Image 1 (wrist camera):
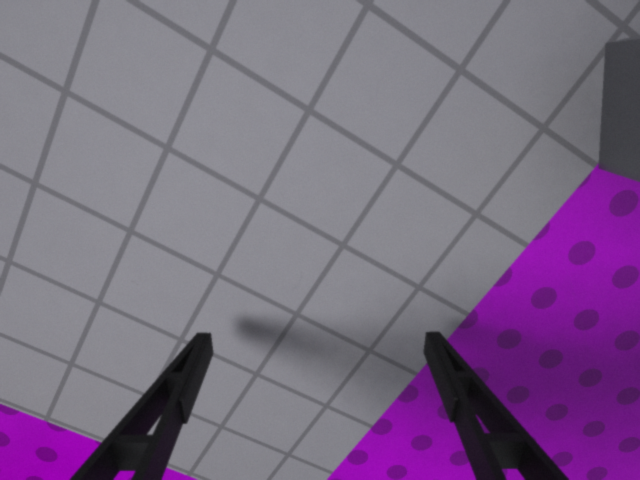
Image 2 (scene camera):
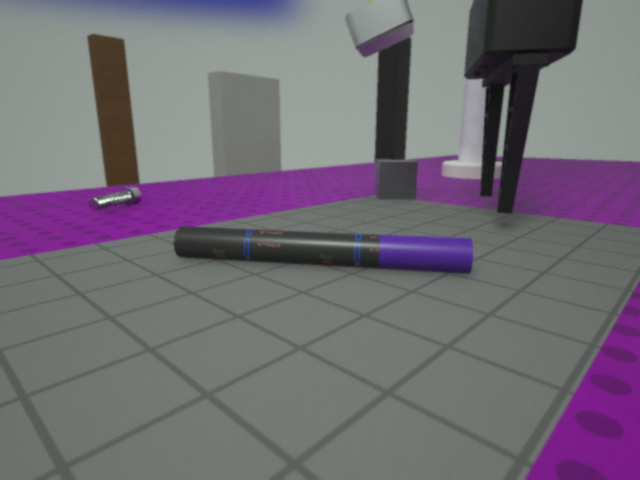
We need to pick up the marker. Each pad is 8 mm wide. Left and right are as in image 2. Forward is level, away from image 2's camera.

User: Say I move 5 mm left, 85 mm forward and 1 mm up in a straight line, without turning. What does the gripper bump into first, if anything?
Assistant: Nothing
